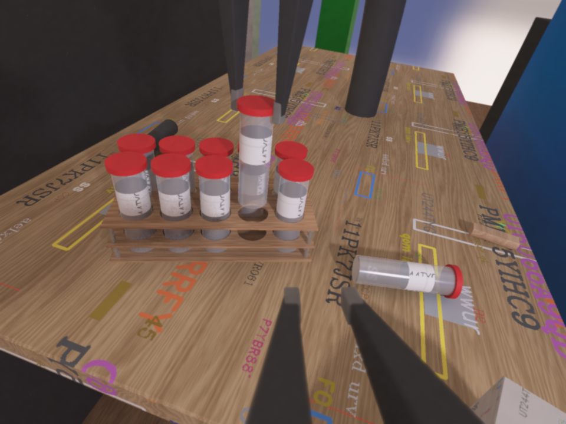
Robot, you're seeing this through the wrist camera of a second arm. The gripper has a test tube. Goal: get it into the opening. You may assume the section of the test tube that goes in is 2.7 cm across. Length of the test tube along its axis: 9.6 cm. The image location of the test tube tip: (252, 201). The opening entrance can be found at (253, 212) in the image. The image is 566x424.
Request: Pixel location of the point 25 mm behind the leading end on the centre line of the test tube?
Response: (253, 179)

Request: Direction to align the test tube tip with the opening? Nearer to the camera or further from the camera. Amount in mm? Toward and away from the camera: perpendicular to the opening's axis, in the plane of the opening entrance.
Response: 0.4 mm nearer

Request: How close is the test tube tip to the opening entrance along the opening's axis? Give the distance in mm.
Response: 13.7 mm

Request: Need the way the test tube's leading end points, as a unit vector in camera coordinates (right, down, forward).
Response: [-0.10, 0.79, 0.61]

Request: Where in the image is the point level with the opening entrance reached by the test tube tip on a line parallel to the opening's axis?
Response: (251, 212)

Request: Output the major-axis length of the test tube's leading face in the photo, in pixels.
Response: 25

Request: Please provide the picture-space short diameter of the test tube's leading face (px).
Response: 15

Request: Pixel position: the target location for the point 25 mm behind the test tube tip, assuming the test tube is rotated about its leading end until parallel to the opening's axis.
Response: (253, 179)

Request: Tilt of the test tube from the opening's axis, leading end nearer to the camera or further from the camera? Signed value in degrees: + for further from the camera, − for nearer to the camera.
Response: 0

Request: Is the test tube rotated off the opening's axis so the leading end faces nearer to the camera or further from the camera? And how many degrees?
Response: 0 degrees

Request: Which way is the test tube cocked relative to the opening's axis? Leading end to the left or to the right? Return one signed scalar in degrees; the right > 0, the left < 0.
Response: 0
